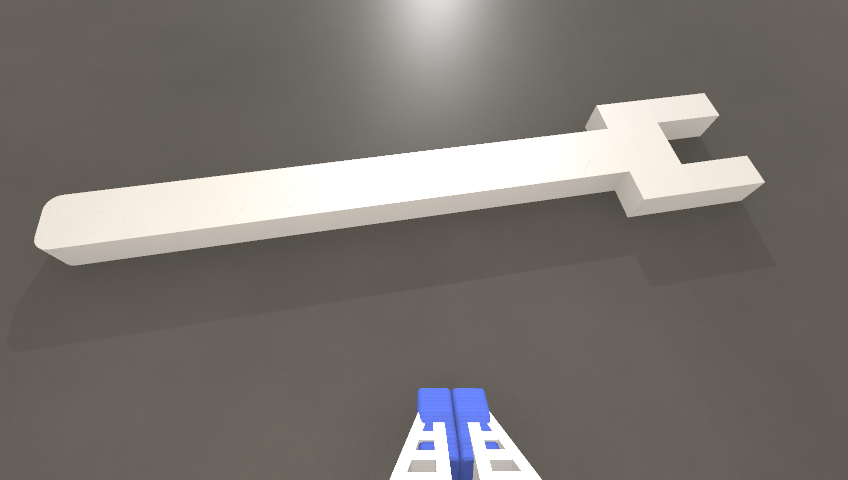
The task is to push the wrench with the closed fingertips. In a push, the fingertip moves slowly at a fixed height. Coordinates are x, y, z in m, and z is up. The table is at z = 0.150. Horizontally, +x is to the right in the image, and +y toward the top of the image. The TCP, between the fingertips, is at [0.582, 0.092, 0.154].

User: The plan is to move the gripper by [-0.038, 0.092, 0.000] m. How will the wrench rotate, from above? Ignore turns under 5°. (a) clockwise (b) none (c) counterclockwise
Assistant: a

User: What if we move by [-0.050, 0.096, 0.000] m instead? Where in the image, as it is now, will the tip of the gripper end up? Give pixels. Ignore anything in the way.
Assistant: [302, 113]

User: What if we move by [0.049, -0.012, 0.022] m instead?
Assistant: [716, 457]

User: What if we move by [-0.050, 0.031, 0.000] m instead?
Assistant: [271, 286]
